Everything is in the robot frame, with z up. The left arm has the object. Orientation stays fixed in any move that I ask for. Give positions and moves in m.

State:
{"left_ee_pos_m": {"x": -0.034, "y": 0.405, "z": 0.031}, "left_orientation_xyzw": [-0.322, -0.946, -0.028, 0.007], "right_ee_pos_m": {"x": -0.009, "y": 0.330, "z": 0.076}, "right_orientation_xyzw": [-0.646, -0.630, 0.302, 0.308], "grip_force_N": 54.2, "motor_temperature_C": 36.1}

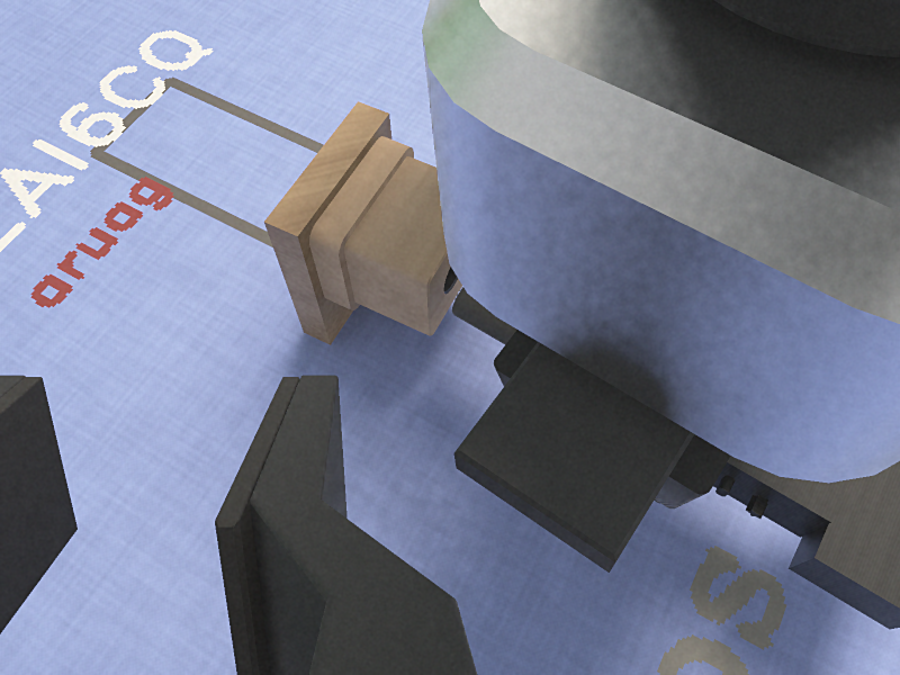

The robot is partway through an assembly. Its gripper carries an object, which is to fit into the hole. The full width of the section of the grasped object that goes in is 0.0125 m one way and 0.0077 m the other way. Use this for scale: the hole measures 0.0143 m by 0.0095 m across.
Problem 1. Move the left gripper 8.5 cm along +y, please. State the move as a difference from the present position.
{"x": 0.000, "y": 0.085, "z": 0.000}
